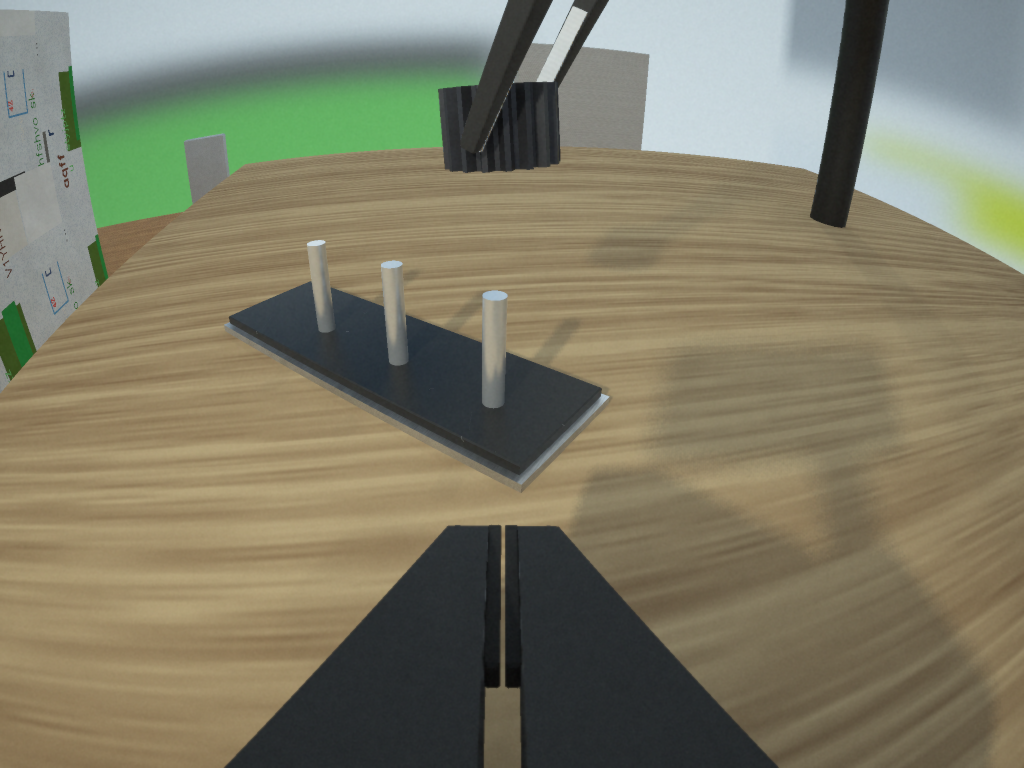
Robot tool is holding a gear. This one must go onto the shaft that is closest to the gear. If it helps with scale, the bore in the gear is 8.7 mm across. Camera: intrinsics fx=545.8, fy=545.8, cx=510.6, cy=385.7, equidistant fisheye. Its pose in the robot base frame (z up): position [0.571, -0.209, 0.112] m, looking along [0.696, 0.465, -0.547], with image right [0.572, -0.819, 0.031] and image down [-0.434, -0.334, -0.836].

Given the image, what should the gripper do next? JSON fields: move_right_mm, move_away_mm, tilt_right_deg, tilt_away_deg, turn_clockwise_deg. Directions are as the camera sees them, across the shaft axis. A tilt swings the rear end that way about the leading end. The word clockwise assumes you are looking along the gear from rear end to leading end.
{"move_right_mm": -1.3, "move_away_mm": -3.8, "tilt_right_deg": 5, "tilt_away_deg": -2, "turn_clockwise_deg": 0}
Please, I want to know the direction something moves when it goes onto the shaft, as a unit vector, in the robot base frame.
[0.00, 0.00, -1.00]
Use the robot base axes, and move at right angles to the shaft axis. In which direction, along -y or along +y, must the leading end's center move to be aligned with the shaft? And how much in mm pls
-y, 1.2 mm
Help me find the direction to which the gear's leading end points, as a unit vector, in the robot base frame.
[0.02, -0.09, -1.00]
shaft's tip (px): (494,295)
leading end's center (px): (502,163)
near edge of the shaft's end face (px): (494,300)
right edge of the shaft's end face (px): (507,295)
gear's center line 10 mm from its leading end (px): (500,128)
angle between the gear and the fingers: 28.2 deg
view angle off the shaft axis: 66.3 deg
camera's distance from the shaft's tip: 16.4 cm
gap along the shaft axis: 39.1 mm
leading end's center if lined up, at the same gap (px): (497,166)
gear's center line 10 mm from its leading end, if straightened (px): (503,129)
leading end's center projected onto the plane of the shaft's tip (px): (499,290)
